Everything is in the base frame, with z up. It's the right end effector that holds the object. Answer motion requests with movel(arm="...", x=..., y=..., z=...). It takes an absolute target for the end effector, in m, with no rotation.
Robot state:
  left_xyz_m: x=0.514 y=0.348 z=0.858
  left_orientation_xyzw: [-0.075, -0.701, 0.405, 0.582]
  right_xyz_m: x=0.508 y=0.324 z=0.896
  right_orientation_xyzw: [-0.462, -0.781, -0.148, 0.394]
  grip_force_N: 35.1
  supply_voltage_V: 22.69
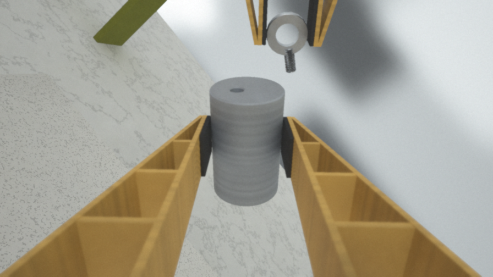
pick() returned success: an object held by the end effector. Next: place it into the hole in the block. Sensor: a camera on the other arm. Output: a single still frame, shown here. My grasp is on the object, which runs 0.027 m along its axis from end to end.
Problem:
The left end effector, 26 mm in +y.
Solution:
movel(arm="left", x=0.514, y=0.374, z=0.858)
